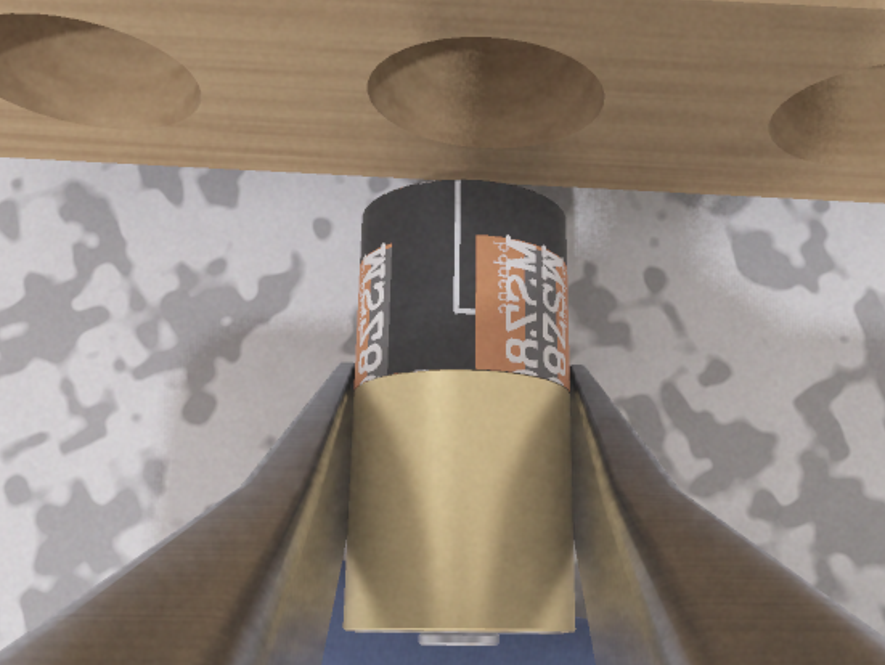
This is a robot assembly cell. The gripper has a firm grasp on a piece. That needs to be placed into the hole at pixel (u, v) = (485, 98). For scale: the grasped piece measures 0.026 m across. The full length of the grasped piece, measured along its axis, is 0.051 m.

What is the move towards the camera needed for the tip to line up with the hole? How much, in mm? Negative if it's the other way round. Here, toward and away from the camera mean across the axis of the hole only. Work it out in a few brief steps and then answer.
Tip at (464, 220), hole at (485, 98)
Gap along the axis ≈ 8.8 mm
Pushed straight in, it lands at (467, 156)
Its miss has a component of 58.9 px away from the camera
Scale that way ≈ 3.55 px/mm
Offset = 58.9 / 3.55 = 16.6 mm
So: 16.6
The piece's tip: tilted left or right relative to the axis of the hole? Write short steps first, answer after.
Tip at (464, 220)
50 mm back along its center line: (459, 632)
If it were straight, that would be at (440, 631)
The difference has a component of 18.7 px right
At about 8.84 px/mm, that's 18.7 / 8.84 = 2.1 mm
Its tail end leans asin(2.1 / 50) = 2° that way, so its tip points left
So: Left
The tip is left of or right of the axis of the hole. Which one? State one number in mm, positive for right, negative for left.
-1.8
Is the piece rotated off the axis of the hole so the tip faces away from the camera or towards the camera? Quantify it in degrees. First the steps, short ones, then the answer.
If it were straight, the piece would be seen about 70° from end-on
It's seen about 67° from end-on
Its tail end leans 70 - 67 = 3° towards the camera, so its tip points away from the camera
So: 3° away
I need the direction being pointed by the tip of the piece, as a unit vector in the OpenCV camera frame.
[0.01, -0.95, 0.32]
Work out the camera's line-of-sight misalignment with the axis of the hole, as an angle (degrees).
63
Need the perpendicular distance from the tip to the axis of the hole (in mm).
16.7
